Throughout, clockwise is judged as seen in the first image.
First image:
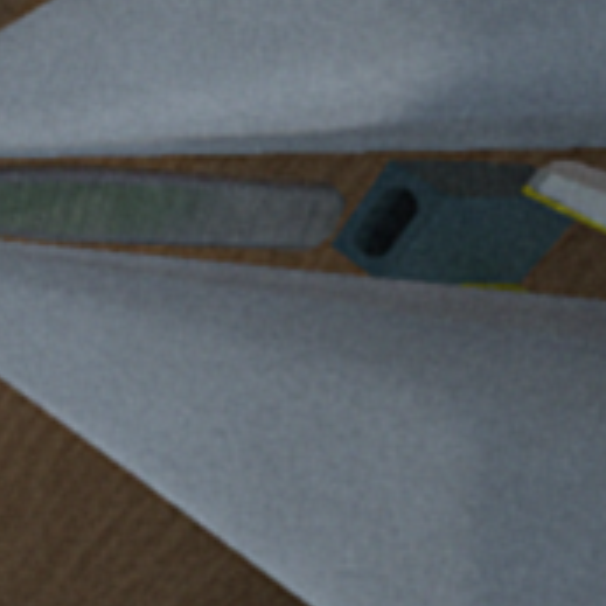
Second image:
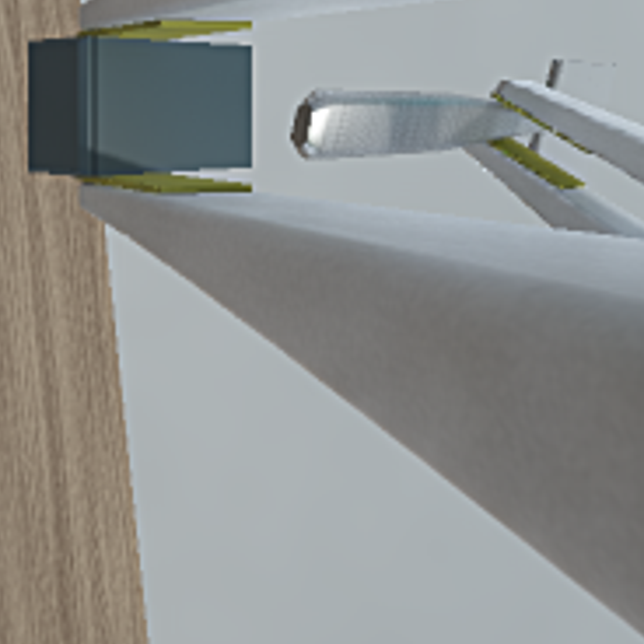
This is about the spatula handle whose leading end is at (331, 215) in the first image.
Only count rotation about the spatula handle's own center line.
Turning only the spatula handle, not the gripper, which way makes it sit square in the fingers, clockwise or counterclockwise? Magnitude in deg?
Counterclockwise, 20°
